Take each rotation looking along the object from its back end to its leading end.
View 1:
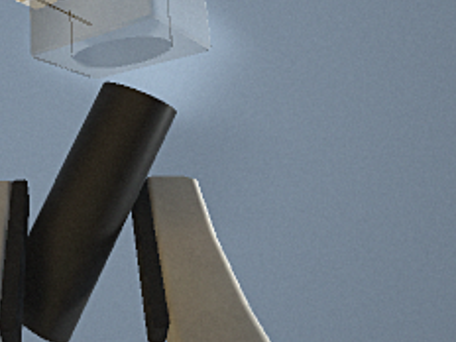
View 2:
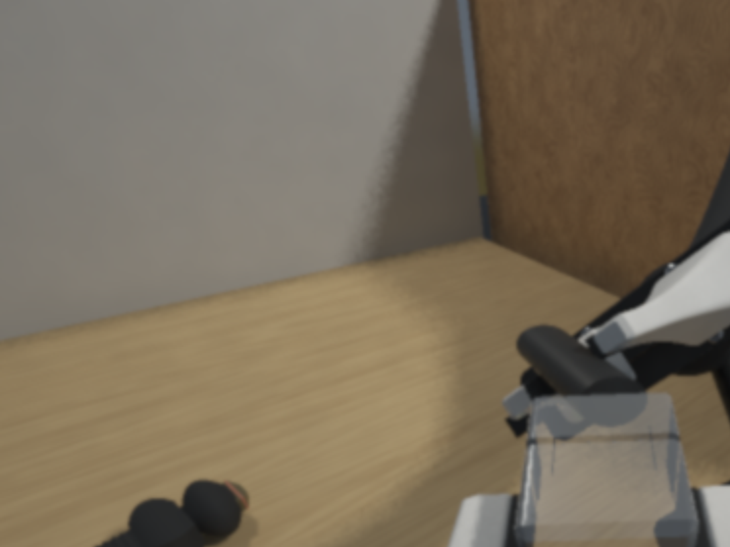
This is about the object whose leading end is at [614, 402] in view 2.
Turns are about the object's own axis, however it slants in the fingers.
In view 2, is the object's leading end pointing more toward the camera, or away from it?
Toward
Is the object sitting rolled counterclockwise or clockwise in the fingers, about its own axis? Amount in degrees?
27° clockwise
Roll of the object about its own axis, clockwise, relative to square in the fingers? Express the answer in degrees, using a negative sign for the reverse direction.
+27
